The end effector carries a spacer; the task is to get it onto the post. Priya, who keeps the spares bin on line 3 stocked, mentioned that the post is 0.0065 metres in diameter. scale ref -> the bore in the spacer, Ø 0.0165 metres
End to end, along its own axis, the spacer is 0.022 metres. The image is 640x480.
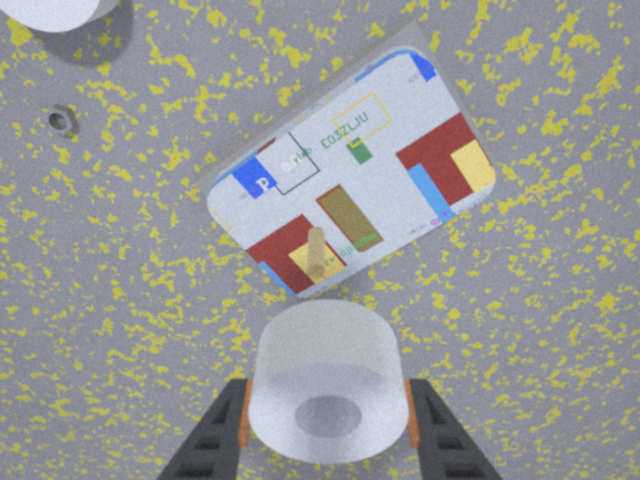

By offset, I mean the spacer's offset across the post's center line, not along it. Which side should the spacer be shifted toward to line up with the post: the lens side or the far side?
the far side
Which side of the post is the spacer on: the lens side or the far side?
the lens side
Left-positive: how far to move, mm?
4.2 mm
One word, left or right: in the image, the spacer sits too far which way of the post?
right
